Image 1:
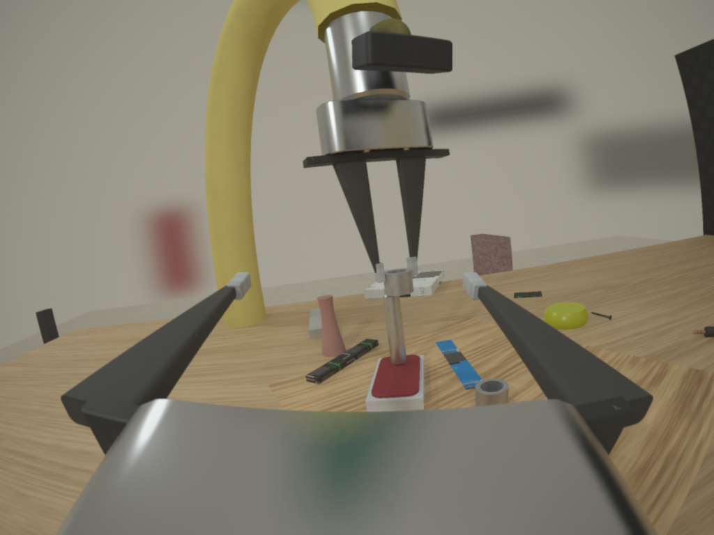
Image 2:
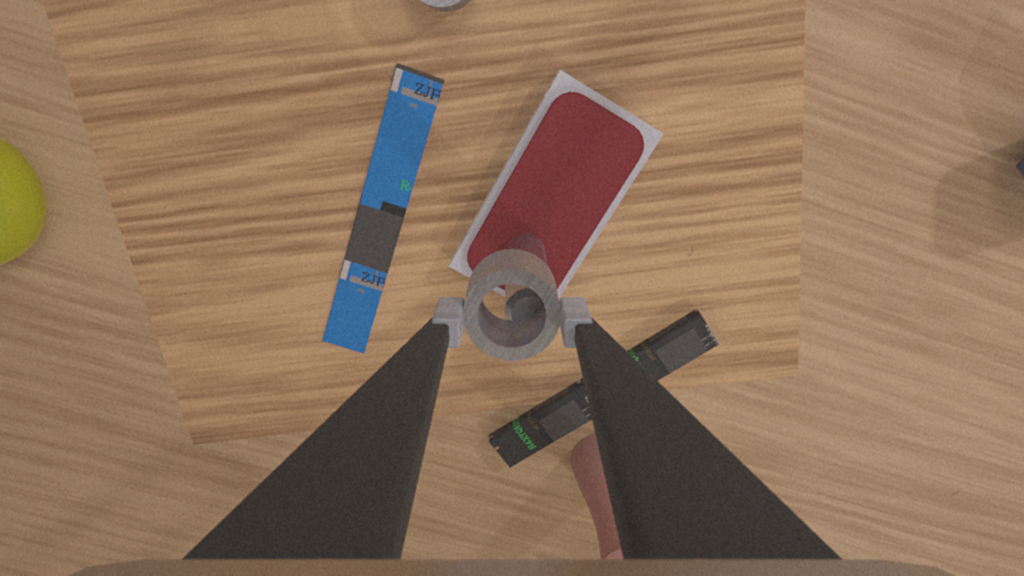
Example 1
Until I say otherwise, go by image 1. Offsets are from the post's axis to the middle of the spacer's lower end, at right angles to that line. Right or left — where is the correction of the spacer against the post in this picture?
Left
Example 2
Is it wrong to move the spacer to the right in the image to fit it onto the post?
Yes
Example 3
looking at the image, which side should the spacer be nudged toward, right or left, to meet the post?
left
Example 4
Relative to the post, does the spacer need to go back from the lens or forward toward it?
Back from the lens, 4.0 mm.
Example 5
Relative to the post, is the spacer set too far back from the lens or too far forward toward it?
Too far forward toward the lens, 4.0 mm.
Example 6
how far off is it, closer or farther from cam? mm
closer, 4.0 mm
